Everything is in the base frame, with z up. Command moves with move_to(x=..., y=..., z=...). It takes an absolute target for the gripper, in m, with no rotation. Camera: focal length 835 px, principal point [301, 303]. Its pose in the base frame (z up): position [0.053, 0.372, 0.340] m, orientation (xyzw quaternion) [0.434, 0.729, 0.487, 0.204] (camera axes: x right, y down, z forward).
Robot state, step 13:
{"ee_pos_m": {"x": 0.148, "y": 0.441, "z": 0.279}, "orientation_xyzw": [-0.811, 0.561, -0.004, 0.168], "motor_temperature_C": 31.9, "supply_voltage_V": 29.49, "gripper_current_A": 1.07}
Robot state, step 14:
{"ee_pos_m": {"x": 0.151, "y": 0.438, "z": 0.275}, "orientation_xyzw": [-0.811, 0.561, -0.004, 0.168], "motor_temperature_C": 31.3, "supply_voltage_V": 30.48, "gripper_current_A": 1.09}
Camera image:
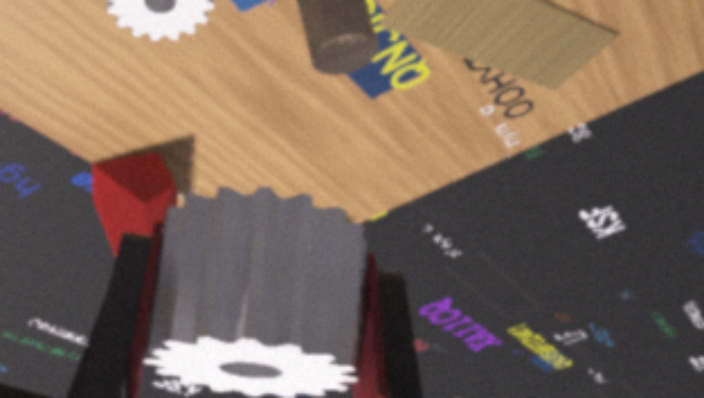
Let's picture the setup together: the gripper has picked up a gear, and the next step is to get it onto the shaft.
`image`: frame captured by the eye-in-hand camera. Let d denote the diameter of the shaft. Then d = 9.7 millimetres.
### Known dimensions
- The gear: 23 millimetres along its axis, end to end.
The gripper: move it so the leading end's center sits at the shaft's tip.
move_to(x=0.122, y=0.436, z=0.263)
